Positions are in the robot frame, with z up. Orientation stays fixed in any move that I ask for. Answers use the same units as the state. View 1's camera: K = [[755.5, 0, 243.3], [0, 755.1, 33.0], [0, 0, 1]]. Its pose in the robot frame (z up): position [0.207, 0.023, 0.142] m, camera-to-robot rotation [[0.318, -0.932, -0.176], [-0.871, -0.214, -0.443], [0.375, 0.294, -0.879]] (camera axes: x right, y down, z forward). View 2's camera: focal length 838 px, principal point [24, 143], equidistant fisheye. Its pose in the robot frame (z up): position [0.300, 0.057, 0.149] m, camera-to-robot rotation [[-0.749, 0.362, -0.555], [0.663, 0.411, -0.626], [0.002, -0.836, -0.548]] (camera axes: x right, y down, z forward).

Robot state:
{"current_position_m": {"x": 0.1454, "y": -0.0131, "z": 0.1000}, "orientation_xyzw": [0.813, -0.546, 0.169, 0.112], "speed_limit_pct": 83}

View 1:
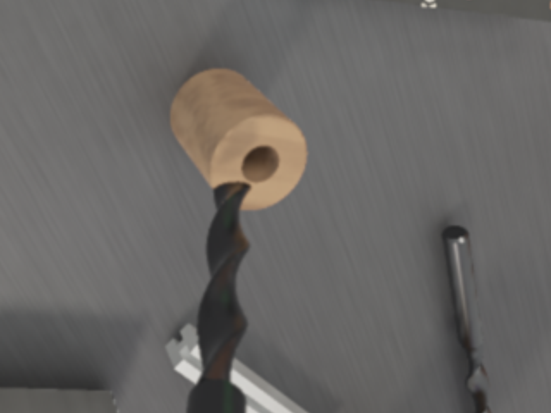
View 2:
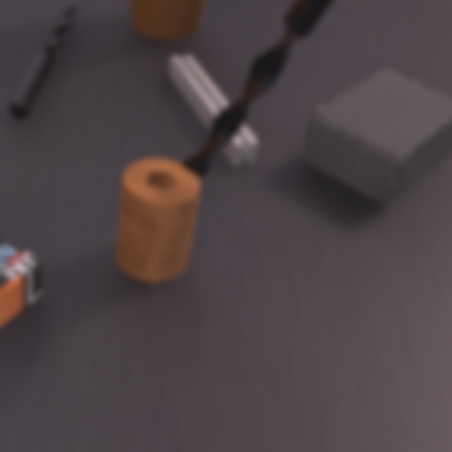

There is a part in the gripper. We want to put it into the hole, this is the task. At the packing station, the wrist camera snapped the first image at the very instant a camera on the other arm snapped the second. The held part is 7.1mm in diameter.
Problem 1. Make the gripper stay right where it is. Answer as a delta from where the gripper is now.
{"x": 0.0000, "y": 0.0000, "z": 0.0000}
